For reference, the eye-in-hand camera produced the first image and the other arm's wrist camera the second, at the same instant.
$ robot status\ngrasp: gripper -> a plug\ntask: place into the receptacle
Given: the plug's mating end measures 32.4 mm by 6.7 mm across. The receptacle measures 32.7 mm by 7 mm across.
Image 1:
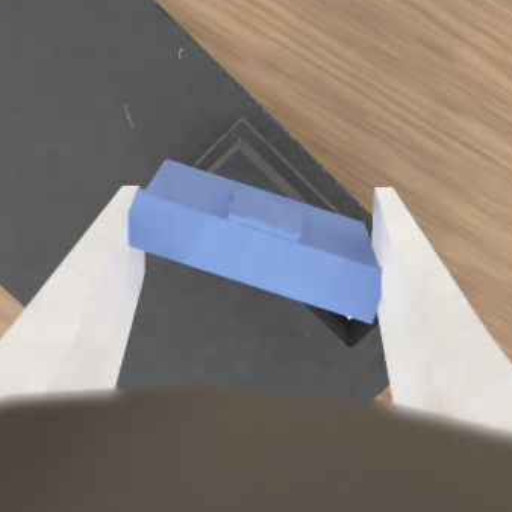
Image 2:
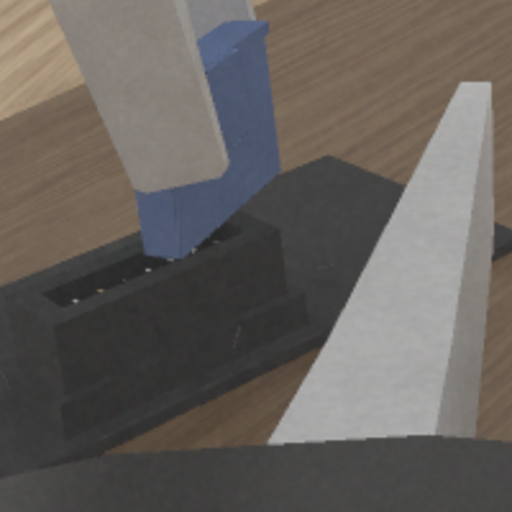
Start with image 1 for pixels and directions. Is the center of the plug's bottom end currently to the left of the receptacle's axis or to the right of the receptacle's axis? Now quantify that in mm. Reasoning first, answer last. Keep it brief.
Leading end at (258, 210), receptacle at (295, 266)
Gap along the axis ≈ 5.2 mm
Pushed straight in, it lands at (259, 203)
Its miss has a component of 36.3 px to the left
Scale that way ≈ 6.24 px/mm
Offset = 36.3 / 6.24 = 5.8 mm
Answer: 5.8 mm left
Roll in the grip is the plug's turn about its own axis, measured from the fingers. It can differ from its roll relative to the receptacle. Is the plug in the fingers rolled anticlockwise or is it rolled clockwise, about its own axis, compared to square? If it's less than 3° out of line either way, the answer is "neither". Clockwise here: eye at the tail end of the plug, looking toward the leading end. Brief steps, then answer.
Across its leading end, its midline runs from (158, 178) to (358, 242)
Square in the fingers, that would run from (154, 210) to (364, 211)
So it's rolled about 18° clockwise
Answer: clockwise
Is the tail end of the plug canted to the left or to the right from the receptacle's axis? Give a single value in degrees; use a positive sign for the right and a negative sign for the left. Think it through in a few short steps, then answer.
Leading end at (258, 210)
20 mm back along its center line: (255, 245)
If it were straight, that would be at (255, 245)
The difference has a component of 0.2 px to the right
At about 7.5 px/mm, that's 0.2 / 7.5 = 0.0 mm
Its tail end leans asin(0.0 / 20) = 0° that way
Answer: 0
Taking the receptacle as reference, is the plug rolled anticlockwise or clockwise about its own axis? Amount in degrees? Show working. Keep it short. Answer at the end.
Across its leading end, its midline runs from (158, 178) to (358, 242)
Matched to the receptacle, that would run from (183, 137) to (332, 282)
So it's rolled about 27° anticlockwise
Answer: 27° anticlockwise
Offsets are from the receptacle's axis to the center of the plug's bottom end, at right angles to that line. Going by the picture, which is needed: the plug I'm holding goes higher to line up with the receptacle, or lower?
lower
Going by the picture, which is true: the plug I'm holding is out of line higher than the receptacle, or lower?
higher
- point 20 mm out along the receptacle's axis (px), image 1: (297, 307)
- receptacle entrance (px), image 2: (146, 261)
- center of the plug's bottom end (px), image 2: (216, 211)
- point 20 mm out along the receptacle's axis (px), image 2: (128, 142)
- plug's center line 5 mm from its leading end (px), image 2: (212, 182)
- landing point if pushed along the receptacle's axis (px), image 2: (220, 241)
